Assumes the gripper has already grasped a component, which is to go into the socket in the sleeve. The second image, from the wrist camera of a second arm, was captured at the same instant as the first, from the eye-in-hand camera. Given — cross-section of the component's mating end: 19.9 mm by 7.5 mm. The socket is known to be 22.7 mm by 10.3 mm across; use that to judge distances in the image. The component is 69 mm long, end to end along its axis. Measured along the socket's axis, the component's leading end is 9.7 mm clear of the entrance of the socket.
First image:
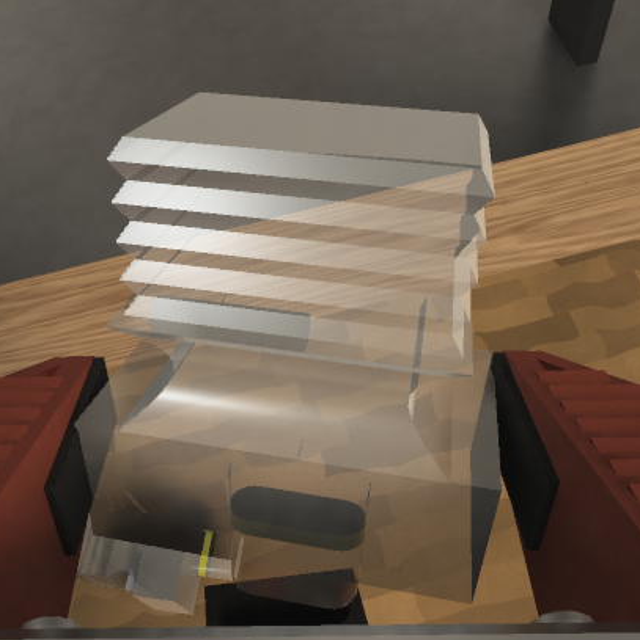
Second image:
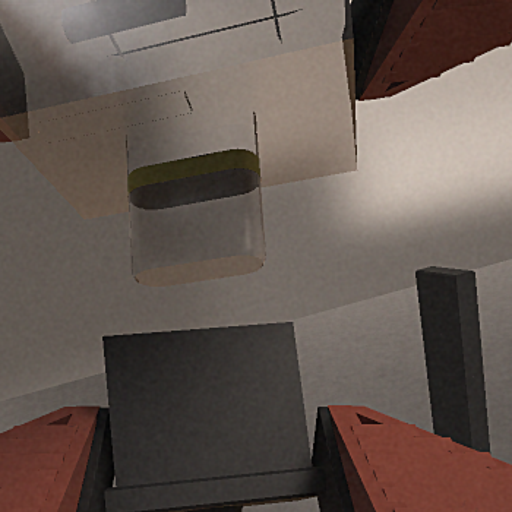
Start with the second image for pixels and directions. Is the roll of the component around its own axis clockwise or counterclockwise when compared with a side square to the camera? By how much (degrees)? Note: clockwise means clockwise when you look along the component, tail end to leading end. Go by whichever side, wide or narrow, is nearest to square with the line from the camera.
clockwise, 13°
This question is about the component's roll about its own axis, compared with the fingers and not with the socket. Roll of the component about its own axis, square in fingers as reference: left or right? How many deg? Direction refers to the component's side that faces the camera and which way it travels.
left, 12°
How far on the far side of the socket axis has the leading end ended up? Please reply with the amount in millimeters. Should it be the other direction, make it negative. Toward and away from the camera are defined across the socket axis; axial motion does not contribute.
-3.0
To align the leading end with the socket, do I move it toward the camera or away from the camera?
away
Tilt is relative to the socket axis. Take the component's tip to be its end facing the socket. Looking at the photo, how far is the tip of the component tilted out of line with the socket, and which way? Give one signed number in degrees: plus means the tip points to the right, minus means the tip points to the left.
-3°
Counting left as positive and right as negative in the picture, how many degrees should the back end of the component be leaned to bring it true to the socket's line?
3°
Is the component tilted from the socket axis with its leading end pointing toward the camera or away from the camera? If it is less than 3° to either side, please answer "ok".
ok
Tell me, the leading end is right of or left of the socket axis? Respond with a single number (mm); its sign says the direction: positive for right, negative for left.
1.7
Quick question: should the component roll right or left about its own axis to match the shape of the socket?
right
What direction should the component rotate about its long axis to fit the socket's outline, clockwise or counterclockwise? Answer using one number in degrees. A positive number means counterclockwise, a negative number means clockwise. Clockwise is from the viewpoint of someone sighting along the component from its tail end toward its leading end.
20
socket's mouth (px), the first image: x=284, y=608
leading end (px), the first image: x=293, y=583
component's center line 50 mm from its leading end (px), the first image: x=308, y=292
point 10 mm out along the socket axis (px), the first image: x=282, y=567
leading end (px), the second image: x=198, y=271
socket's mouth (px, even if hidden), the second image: x=194, y=343
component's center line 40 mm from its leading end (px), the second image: x=184, y=23
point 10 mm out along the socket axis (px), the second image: x=187, y=278
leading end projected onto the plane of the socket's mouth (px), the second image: x=205, y=336
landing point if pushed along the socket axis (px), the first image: x=294, y=623
